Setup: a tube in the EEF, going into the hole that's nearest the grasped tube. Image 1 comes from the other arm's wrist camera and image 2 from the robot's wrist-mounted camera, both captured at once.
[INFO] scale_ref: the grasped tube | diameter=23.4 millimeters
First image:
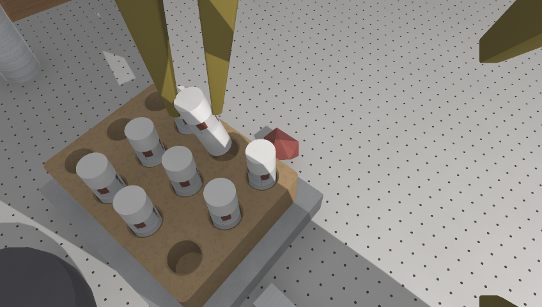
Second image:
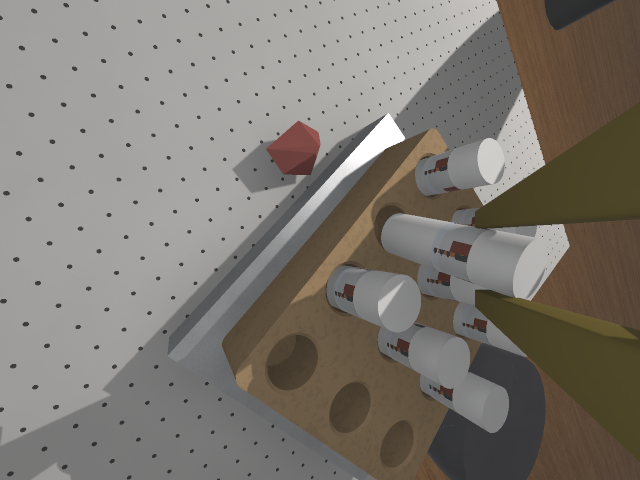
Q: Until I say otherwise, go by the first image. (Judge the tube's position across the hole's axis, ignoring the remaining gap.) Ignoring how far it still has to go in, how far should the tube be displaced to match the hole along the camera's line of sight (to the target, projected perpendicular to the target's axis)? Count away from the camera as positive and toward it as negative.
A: -2.0 mm
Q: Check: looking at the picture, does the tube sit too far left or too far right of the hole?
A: Too far left
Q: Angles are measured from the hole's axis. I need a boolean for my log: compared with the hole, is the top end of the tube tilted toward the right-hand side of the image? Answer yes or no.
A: no
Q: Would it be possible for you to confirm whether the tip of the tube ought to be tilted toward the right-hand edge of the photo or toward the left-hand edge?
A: It ought to be tilted toward the left-hand edge.
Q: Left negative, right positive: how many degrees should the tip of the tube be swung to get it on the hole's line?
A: -13°
